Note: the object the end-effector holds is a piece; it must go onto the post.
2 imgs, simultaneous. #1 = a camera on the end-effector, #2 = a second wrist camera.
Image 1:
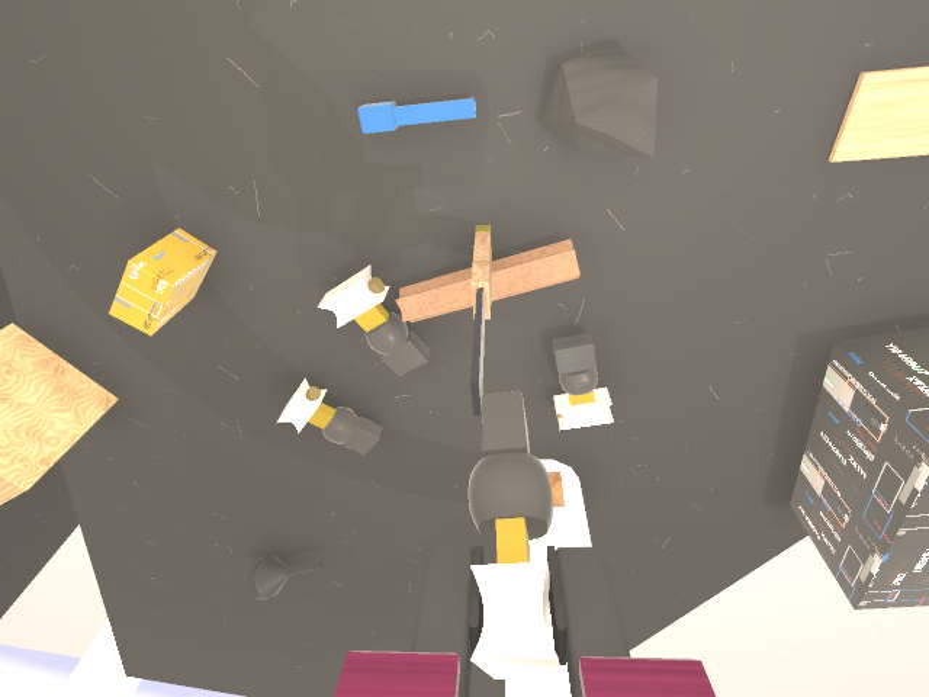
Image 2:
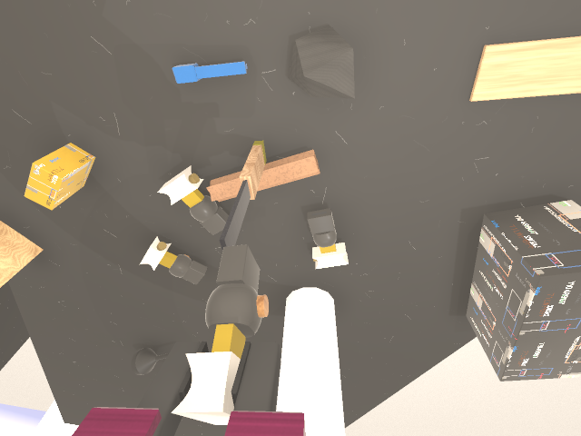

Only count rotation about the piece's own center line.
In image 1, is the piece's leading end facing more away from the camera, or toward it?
Away

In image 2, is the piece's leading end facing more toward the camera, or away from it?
Away

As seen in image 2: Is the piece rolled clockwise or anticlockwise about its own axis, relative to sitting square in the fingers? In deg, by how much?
Anticlockwise, 5.0°
